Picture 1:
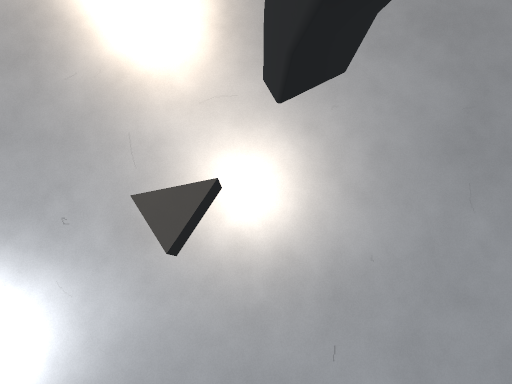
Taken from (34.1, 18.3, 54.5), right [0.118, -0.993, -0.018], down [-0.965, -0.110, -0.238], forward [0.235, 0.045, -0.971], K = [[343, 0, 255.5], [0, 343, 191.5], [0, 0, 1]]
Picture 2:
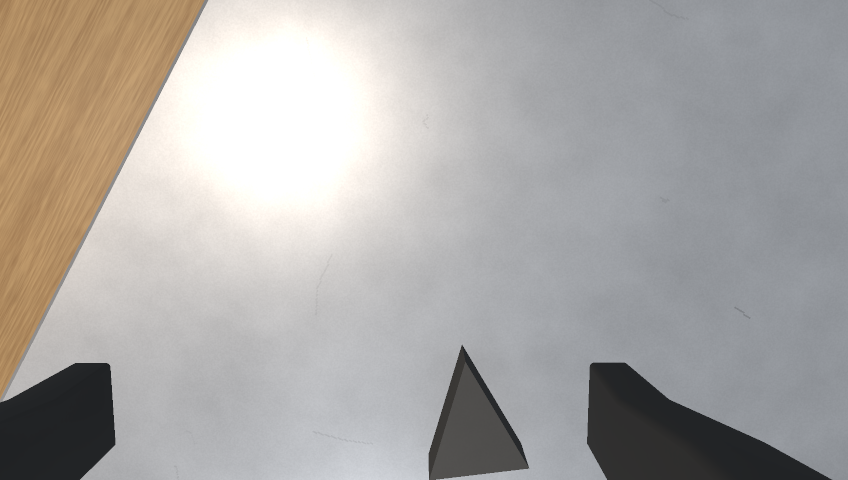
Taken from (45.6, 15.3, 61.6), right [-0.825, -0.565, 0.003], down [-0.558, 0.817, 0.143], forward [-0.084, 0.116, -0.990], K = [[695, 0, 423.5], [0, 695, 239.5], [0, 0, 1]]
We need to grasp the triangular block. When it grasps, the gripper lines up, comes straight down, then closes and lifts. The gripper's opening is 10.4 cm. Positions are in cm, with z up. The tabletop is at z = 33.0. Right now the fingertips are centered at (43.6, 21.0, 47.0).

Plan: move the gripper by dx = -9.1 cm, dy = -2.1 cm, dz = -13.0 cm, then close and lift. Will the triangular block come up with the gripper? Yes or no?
No
